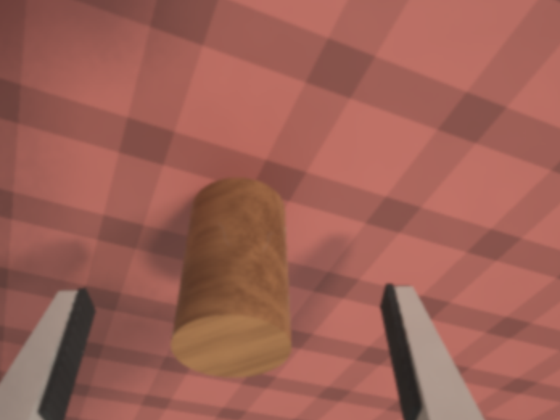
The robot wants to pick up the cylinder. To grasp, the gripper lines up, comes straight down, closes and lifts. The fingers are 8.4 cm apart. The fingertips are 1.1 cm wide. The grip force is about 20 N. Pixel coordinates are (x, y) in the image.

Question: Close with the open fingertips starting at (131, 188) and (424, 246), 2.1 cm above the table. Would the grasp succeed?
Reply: No
